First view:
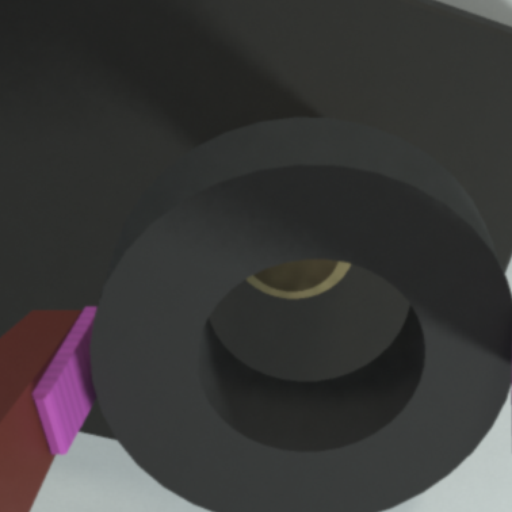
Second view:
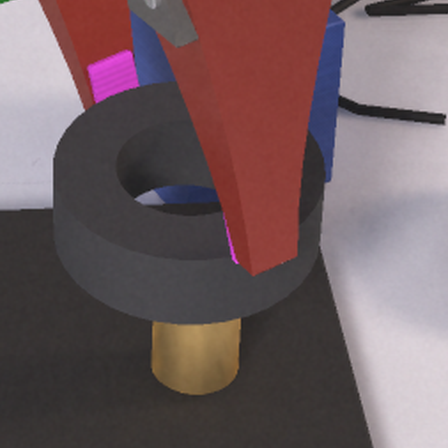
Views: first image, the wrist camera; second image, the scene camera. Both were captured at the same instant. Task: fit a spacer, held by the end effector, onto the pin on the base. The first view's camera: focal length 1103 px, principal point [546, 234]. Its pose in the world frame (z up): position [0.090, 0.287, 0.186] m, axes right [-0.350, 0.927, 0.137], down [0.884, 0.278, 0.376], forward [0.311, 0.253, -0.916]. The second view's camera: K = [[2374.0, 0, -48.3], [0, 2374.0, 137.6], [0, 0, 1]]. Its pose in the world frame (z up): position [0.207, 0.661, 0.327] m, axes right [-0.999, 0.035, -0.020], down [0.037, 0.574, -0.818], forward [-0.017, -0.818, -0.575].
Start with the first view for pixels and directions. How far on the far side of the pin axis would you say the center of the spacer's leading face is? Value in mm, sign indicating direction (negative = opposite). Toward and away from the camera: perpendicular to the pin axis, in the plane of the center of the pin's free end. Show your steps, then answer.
The first view: leading end at [310, 295], pin at [291, 247]
The second view: leading end at [186, 231], pin at [200, 242]
Let g be the gap along the axis, d the offset away from the first view's camera, and s the offset to the right in the first view
s ≈ 3.6 mm
In the first view it looks 5.9 mm out along the axis: 0.39 g + 0.92 d - 0.03 s = 5.9
In the second view it looks 1.9 mm out along the axis: 0.79 g - 0.17 d - 0.58 s = 1.9
Solving: g = 5.9 mm, d = 4.0 mm
Answer: 4.0

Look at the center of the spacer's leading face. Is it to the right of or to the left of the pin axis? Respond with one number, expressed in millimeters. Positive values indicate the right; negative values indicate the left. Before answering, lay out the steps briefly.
Leading end at [310, 295], pin at [291, 247]
Gap along the axis ≈ 5.9 mm
Pushed straight on, it lands at [312, 277]
Its miss has a component of 26.1 px to the right
Scale that way ≈ 7.32 px/mm
Offset = 26.1 / 7.32 = 3.6 mm
Answer: 3.6

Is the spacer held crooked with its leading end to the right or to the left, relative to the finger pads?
Left

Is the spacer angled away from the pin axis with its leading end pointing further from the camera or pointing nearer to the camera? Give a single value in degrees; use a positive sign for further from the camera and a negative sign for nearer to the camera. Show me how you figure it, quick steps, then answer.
Leading end at [310, 295]
10 mm back along its center line: [312, 332]
If it were straight, that would be at [305, 328]
The difference has a component of 2.4 px further from the camera
At about 7.01 px/mm, that's 2.4 / 7.01 = 0.3 mm
Its tail end leans asin(0.3 / 10) = 2° that way, so its leading end points nearer to the camera
Answer: -2

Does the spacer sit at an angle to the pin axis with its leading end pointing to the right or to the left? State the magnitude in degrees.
Left, 5°

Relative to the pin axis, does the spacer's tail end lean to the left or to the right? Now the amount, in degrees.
Right, 5°

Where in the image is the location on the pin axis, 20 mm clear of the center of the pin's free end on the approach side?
[279, 311]

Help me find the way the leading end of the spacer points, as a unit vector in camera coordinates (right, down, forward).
[-0.21, -0.42, 0.88]

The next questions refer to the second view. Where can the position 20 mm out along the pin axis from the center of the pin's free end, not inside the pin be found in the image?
[204, 159]

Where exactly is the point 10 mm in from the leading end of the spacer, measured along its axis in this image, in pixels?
[187, 193]

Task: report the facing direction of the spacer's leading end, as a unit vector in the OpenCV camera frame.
[0.04, 0.76, 0.65]

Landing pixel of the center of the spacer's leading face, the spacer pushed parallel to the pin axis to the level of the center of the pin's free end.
[185, 255]

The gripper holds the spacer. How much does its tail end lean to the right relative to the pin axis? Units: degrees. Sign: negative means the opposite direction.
-1
